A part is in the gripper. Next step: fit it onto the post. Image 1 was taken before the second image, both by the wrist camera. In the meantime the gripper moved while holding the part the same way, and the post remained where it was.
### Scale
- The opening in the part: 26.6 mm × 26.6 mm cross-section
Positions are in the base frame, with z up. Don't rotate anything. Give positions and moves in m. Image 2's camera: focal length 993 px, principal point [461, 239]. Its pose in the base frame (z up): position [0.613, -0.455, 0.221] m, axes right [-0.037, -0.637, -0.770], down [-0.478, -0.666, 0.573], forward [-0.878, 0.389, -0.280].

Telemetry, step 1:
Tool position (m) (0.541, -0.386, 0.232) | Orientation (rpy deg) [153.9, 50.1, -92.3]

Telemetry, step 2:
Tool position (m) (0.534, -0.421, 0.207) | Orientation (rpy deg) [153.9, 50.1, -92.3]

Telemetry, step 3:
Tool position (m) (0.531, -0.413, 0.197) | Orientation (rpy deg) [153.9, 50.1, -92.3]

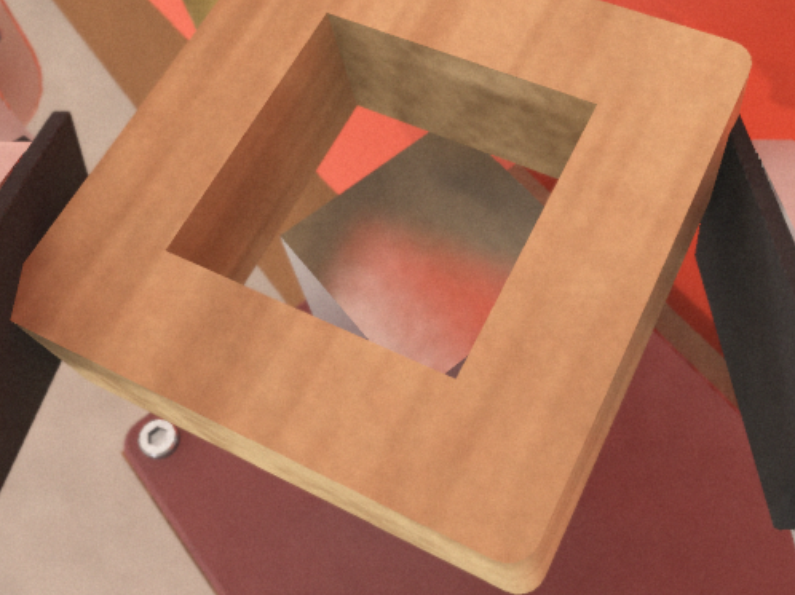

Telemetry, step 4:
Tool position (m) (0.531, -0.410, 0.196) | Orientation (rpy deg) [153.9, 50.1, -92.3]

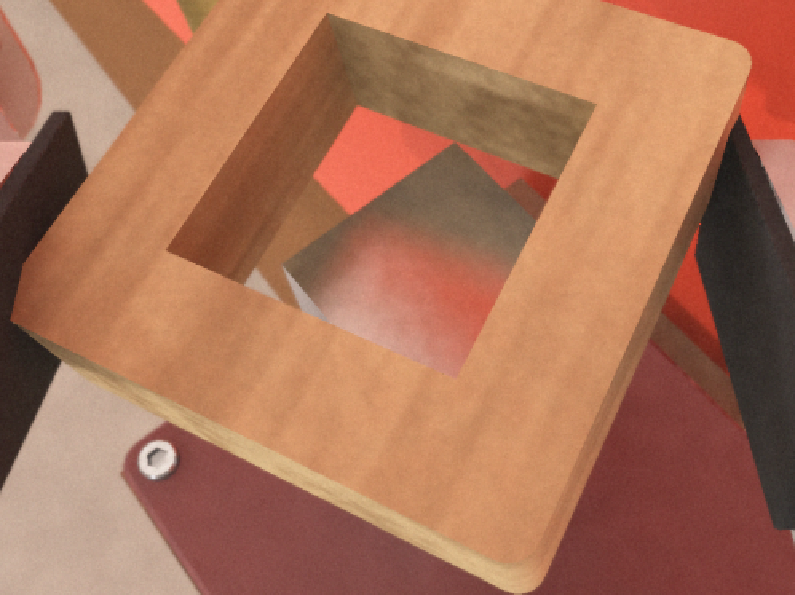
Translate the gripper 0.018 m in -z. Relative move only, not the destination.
(0.000, 0.000, -0.018)
